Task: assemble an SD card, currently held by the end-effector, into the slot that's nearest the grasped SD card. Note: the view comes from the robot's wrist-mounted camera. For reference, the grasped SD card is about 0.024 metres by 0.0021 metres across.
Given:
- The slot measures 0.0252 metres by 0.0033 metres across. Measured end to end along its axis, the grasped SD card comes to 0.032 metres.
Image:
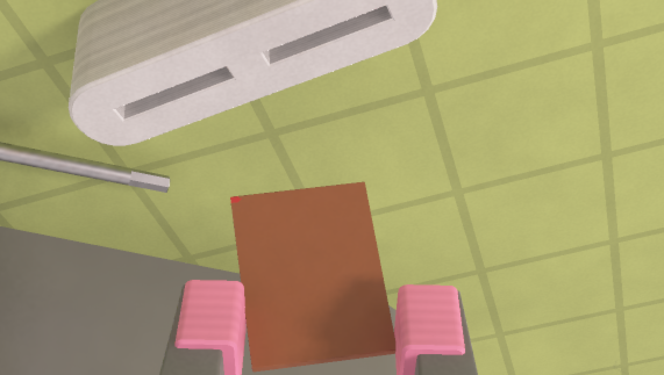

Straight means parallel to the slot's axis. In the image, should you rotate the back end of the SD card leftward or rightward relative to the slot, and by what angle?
Leftward, 4.2°

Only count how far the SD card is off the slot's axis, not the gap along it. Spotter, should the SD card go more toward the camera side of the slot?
Yes

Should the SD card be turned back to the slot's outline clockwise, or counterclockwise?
counterclockwise

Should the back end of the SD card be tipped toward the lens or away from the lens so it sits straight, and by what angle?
Toward the lens, 12.4°

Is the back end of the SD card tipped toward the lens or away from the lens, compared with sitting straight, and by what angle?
Away from the lens, 12.4°

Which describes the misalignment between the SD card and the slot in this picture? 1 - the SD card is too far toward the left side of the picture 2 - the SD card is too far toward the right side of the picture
1

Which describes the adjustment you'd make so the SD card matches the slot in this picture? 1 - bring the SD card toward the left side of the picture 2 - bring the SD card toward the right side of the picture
2

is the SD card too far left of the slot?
yes
